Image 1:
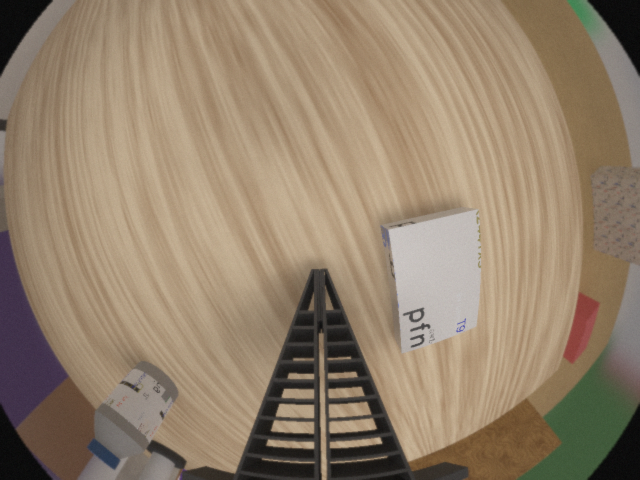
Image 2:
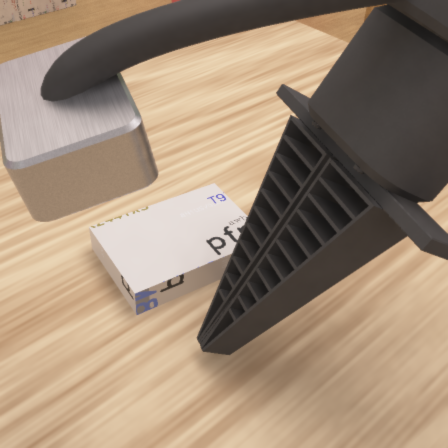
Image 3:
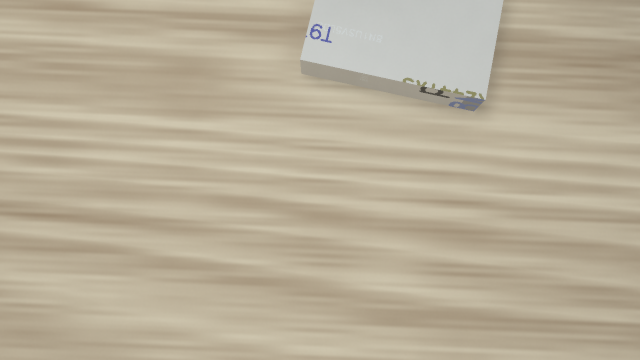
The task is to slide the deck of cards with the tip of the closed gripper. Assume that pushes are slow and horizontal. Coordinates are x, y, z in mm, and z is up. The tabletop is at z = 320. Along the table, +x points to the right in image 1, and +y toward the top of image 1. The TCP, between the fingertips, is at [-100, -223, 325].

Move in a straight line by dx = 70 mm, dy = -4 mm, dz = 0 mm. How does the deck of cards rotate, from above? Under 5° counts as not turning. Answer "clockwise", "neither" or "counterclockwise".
neither
